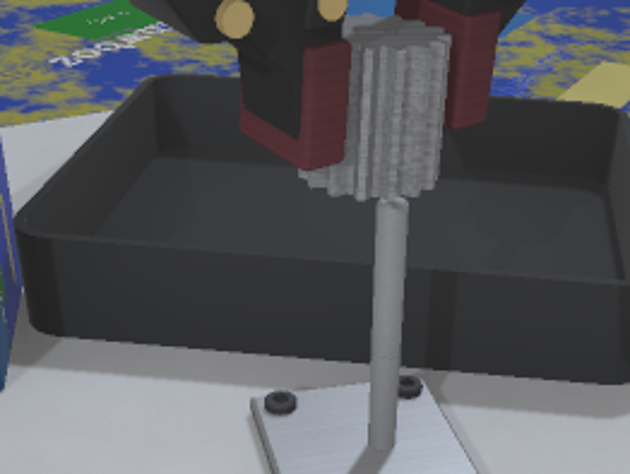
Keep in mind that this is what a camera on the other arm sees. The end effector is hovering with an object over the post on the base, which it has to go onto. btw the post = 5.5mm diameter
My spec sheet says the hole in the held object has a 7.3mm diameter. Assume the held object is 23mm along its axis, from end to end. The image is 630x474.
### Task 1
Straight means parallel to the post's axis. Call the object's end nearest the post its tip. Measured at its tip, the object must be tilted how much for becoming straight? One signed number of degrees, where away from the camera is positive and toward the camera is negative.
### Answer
+2°
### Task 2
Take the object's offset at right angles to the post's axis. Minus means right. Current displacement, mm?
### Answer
4.3 mm
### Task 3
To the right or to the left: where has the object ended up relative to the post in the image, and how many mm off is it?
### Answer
To the left, 4.3 mm
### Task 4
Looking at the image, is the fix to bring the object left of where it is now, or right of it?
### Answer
The fix is to bring it right.
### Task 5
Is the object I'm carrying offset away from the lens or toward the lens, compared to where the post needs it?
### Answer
It's offset toward the lens.
